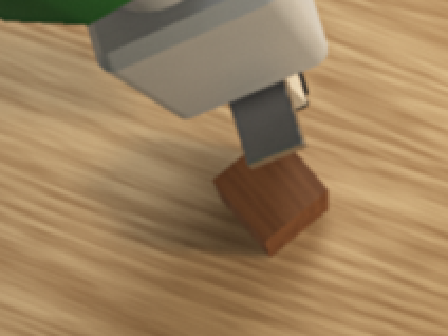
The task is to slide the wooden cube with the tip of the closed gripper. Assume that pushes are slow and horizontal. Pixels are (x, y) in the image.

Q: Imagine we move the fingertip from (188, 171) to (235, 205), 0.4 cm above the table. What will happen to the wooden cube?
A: It slides, and turns counterclockwise by about 25° (seen from above).
